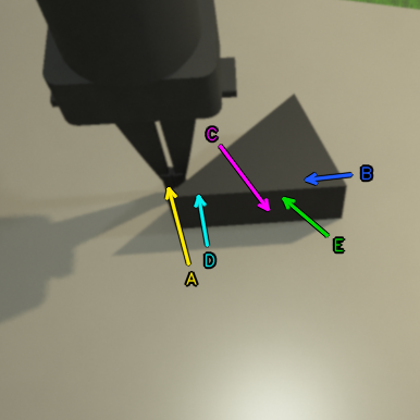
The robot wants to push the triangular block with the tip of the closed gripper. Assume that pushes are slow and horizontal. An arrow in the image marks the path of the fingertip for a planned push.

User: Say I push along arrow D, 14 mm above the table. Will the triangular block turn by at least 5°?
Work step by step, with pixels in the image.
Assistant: The push goes from [207, 245] to [198, 196].
In the image, it goes mostly up.
The center of mass is at [270, 175]. Projected to the push's height, it's at [271, 181].
The push's line passes left of the center of mass.
Pushing up, left of the center of mass, turns it clockwise.
Answer: Yes.
